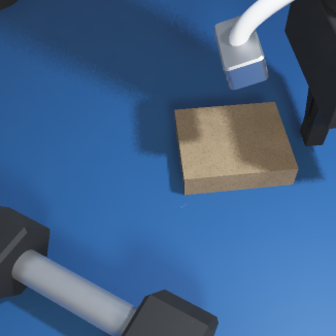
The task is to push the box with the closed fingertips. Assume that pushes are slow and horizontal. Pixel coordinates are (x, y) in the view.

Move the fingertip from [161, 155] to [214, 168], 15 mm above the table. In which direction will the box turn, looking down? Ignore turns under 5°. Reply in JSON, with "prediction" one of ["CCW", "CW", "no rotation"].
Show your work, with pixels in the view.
In the view, it goes mostly right.
The center of mass is at [232, 146].
The push's line passes below the center of mass.
Pushing right, below the center of mass, turns it counterclockwise.
Answer: {"prediction": "CCW"}
